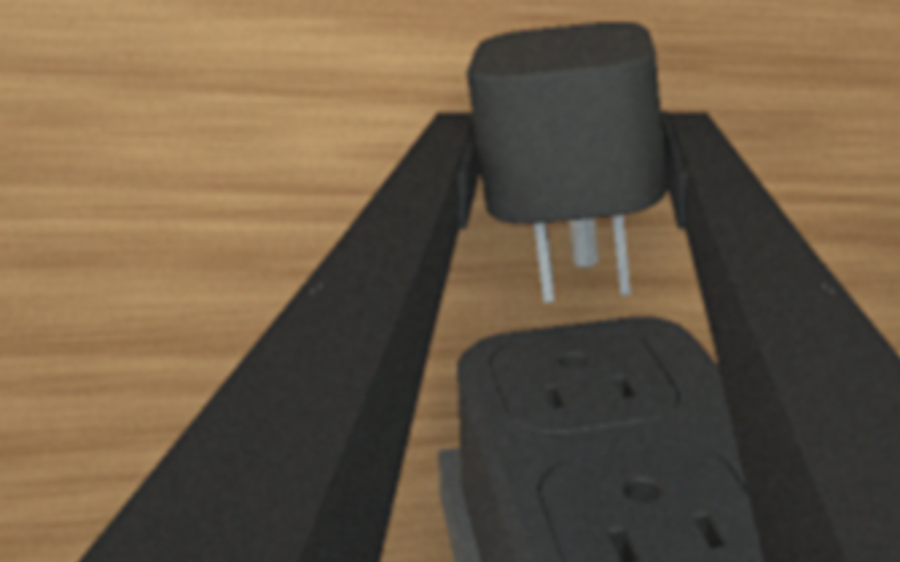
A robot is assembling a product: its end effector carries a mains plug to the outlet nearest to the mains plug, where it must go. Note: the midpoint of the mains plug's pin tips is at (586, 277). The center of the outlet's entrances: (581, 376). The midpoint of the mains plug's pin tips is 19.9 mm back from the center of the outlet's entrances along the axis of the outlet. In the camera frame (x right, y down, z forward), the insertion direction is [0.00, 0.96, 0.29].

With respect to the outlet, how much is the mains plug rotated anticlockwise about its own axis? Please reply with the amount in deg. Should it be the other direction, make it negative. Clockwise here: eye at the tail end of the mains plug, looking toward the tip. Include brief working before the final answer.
Across its tip, its midline runs from (545, 281) to (627, 273)
Matched to the outlet, that would run from (547, 286) to (625, 269)
So it's rolled about 15° clockwise
Answer: -15
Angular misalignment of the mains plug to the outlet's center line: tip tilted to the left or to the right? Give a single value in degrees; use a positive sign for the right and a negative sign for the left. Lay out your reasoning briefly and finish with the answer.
Tip at (586, 277)
30 mm back along its center line: (568, 112)
If it were straight, that would be at (587, 110)
The difference has a component of 19.2 px to the left
At about 6.1 px/mm, that's 19.2 / 6.1 = 3.1 mm
Its tail end leans asin(3.1 / 30) = 6° that way, so its tip points to the right
Answer: 6
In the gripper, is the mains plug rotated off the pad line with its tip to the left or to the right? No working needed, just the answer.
Right
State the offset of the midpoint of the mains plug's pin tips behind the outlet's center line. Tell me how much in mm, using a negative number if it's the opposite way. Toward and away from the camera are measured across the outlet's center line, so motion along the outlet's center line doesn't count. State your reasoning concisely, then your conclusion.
Tip at (586, 277), outlet at (581, 376)
Gap along the axis ≈ 19.9 mm
Pushed straight in, it lands at (586, 380)
Its miss has a component of 3.8 px toward the viewer
Scale that way ≈ 2.92 px/mm
Offset = 3.8 / 2.92 = 1.3 mm
Answer: -1.3
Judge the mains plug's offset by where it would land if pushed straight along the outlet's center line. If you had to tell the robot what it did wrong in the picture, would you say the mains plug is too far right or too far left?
I'd say it's too far right.
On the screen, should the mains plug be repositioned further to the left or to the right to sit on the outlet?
It should be repositioned further to the left.
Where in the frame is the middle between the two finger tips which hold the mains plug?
(572, 132)
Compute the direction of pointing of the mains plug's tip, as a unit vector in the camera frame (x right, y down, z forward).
[0.11, 0.95, 0.30]
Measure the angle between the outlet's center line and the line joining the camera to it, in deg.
60
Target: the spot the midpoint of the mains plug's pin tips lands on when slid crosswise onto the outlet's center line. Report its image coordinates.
(582, 274)
